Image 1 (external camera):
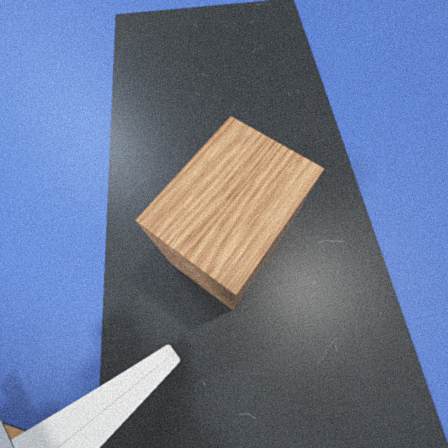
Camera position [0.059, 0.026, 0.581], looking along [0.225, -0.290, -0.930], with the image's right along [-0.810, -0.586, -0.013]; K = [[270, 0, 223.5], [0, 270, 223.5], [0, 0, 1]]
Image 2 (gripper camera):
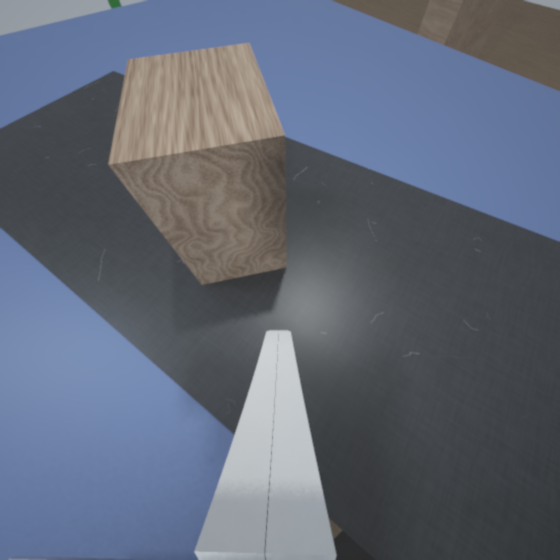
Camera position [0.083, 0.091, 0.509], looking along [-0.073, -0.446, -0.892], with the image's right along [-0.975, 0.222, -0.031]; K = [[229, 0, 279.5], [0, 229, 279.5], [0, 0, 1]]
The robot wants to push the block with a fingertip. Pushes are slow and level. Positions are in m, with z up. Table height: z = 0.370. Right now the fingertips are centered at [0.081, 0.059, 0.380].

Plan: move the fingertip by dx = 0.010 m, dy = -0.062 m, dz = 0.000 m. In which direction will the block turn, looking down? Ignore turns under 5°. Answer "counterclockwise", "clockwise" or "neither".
neither
